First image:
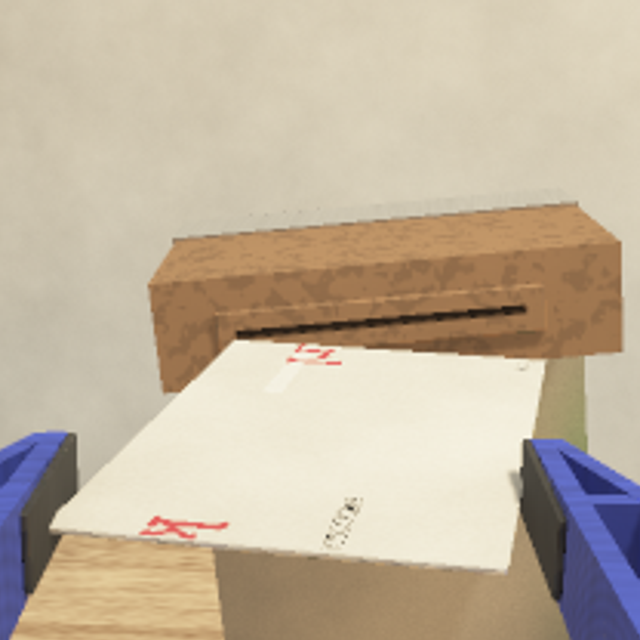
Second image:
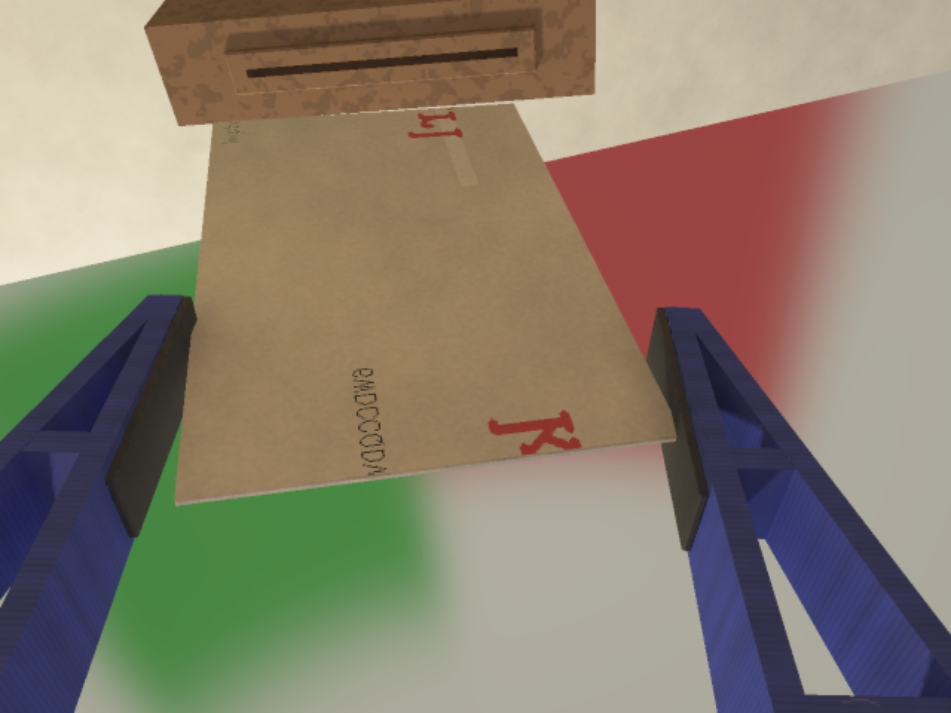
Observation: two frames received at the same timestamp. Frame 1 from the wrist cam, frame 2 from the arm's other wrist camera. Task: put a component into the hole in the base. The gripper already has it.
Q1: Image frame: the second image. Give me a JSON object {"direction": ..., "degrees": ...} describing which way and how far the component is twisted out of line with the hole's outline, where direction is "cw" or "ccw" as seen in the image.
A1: {"direction": "cw", "degrees": 6}
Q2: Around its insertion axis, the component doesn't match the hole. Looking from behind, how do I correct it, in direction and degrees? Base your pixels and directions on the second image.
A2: Counter-clockwise by 6°
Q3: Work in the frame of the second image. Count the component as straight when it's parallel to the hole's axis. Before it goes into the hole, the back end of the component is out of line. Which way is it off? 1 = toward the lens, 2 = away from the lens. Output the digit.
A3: 1
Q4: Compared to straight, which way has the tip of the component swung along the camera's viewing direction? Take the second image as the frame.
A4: Away from the camera
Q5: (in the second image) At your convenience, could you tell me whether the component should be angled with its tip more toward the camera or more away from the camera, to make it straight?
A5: Toward
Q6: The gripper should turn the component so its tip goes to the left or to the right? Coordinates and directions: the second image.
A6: So the tip goes to the right.
